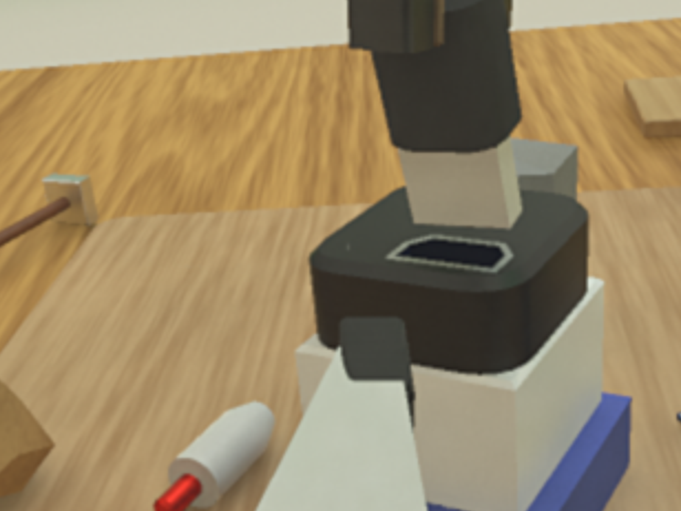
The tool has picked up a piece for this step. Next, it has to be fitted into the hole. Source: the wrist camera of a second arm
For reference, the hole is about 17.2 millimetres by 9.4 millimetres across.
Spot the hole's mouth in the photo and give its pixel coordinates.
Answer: x=454, y=252
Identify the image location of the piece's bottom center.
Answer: x=471, y=212
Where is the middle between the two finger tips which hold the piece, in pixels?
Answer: x=435, y=37
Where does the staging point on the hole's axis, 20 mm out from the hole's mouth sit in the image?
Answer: x=448, y=130
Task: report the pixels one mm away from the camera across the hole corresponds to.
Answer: 2.3
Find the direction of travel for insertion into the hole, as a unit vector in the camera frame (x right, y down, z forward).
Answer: [0.07, 0.88, 0.47]
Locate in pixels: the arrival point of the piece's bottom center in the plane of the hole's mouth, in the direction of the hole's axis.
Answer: x=473, y=242
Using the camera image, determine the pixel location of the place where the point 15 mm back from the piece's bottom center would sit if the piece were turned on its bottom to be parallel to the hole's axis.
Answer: x=468, y=121
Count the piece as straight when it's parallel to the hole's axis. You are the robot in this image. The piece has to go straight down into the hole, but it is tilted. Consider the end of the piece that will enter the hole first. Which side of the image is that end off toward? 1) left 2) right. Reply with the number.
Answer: 2
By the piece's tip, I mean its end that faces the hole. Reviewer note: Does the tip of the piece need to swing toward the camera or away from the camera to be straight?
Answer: The tip needs to swing 9° toward the camera.
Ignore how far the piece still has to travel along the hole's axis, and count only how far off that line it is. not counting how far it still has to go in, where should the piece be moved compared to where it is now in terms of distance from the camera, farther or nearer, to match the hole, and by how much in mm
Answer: nearer, 4 mm
